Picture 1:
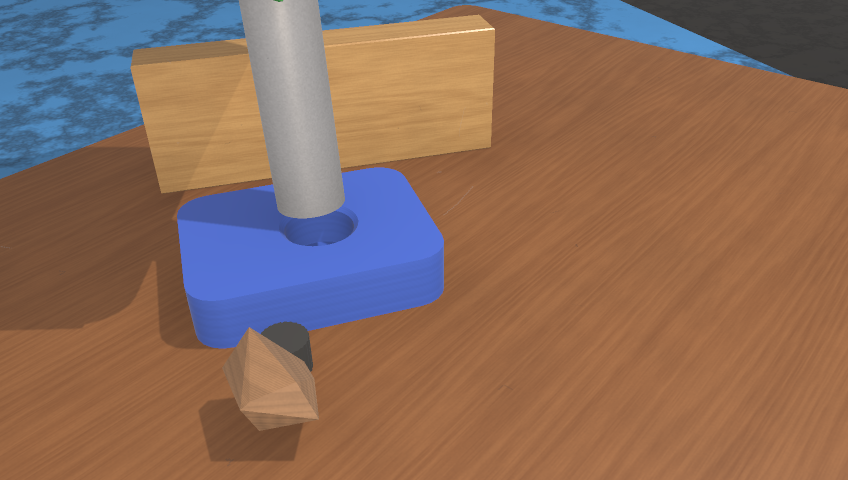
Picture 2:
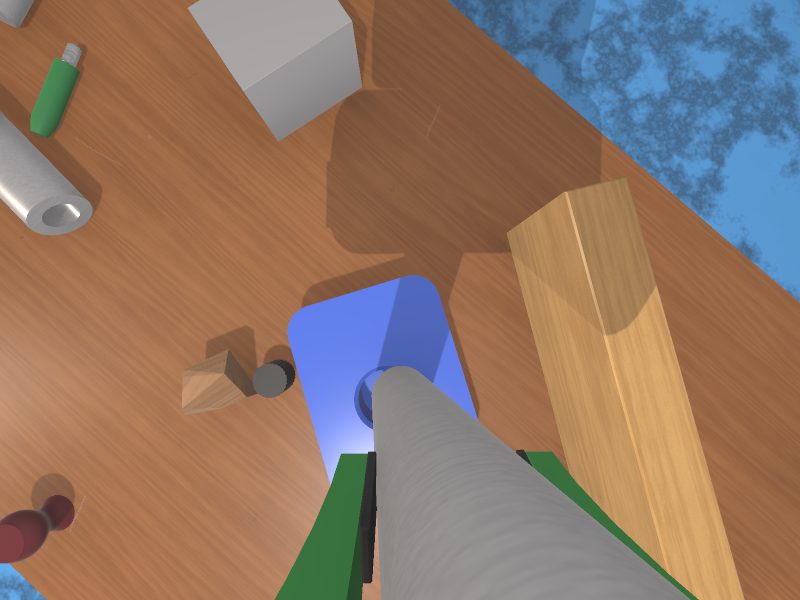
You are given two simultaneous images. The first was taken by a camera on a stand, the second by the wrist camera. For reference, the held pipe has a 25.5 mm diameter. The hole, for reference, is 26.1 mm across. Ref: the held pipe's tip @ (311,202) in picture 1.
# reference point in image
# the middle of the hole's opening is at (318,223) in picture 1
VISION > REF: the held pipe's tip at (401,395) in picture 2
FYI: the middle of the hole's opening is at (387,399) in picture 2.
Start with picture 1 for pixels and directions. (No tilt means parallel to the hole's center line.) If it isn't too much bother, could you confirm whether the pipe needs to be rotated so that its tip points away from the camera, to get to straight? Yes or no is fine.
Yes

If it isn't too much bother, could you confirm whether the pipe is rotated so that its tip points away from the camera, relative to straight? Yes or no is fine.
No

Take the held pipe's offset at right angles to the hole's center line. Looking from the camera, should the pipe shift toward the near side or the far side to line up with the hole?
Near side

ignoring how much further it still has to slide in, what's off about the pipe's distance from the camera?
it's too far

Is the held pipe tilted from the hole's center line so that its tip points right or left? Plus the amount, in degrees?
right, 2°

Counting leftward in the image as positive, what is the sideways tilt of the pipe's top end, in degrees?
2°

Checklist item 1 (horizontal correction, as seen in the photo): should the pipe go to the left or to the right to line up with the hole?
Right

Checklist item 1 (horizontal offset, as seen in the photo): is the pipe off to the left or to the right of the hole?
Left

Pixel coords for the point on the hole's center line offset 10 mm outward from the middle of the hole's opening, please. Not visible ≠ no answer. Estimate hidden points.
(316,201)

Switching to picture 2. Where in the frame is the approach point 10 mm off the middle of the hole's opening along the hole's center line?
(386,405)

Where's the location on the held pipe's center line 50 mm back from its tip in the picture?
(418,430)

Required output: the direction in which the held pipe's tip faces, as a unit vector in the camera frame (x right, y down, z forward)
[-0.09, 0.09, 0.99]

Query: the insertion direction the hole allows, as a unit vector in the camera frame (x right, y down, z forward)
[0.00, 0.04, 1.00]

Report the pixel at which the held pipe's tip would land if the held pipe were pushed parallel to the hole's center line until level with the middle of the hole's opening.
(401,392)

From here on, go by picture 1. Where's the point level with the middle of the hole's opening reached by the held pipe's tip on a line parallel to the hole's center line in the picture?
(312,215)
